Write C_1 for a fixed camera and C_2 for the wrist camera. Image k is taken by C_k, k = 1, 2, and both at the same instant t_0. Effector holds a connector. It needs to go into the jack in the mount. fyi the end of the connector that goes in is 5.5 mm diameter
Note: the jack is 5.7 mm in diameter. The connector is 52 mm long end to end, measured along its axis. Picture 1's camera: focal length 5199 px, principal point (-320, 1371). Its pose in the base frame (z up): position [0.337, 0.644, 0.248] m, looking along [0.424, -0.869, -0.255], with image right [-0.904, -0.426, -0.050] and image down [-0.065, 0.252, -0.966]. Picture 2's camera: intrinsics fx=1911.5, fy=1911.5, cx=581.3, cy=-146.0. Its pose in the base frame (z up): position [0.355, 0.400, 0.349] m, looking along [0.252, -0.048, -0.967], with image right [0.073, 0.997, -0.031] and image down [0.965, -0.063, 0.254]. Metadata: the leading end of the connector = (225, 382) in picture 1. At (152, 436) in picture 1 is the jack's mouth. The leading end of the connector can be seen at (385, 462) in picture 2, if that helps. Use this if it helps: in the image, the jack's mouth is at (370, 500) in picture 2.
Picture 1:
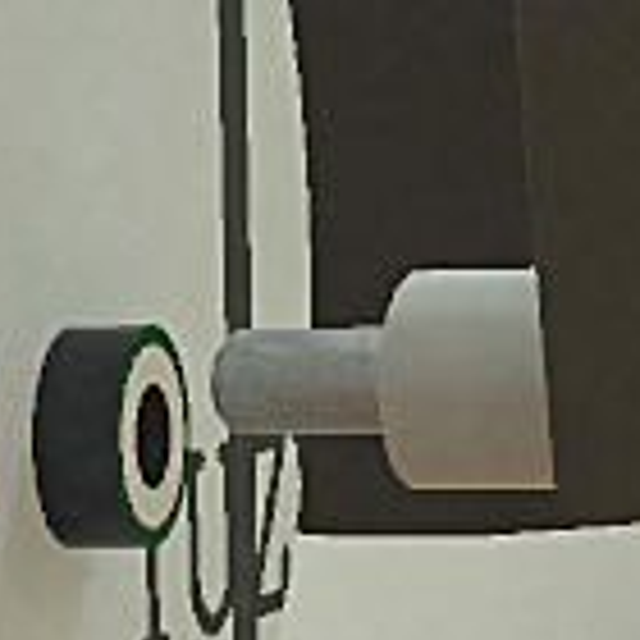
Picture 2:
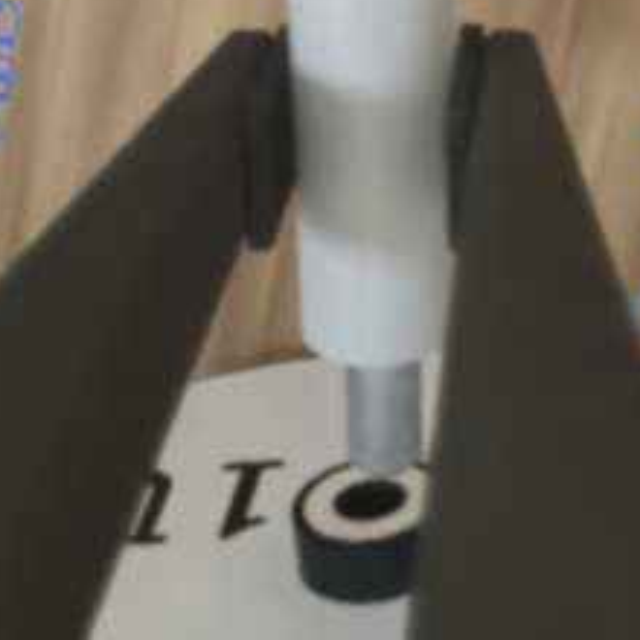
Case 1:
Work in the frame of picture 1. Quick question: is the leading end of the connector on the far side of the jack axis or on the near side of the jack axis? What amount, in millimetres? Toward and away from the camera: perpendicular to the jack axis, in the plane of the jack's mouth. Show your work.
Picture 1: tip at (225, 382), jack at (152, 436)
Picture 2: tip at (385, 462), jack at (370, 500)
Let g be the gap along the axis, d the offset away from picture 1's camera, and s the offset downward in picture 1
s ≈ -2.8 mm
In picture 1 it looks 3.8 mm out along the axis: 0.94 g + 0.35 d = 3.8
In picture 2 it looks 1.4 mm across the axis (right is positive): -0.96 d + 0.28 s = 1.4
Solving: g = 4.9 mm, d = -2.3 mm
Final answer: Near side, 2.3 mm
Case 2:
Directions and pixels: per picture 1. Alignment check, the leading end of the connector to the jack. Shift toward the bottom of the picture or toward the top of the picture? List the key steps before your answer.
Tip at (225, 382), jack at (152, 436)
Gap along the axis ≈ 5.0 mm
Pushed straight in, it lands at (137, 383)
Its miss has a component of 53.0 px toward the top of the picture
Scale that way ≈ 18.82 px/mm
Offset = 53.0 / 18.82 = 2.8 mm
Final answer: Down
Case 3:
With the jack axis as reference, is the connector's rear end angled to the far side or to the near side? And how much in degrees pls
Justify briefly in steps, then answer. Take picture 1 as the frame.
If it were straight, the connector would be seen about 71° from end-on
It's seen about 66° from end-on
Its rear end leans 71 - 66 = 5° to the near side, so its tip points to the far side
Final answer: Near side, 5 degrees
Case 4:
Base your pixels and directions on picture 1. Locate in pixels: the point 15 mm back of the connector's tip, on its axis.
(491, 379)
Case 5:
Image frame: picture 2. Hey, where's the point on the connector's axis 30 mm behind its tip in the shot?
(374, 76)
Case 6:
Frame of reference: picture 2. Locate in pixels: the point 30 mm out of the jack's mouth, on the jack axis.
(327, 128)
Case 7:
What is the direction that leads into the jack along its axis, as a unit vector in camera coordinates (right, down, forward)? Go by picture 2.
[0.07, 0.97, 0.25]
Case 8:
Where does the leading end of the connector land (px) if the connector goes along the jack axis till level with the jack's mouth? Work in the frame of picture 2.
(392, 522)
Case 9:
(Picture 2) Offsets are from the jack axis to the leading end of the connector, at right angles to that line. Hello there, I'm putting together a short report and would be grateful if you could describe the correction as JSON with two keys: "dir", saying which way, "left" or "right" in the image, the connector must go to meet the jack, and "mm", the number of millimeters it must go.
{"dir": "left", "mm": 1.4}
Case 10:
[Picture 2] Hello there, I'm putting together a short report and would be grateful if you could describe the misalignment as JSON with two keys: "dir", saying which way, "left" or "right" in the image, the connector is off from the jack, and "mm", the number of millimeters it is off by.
{"dir": "right", "mm": 1.4}
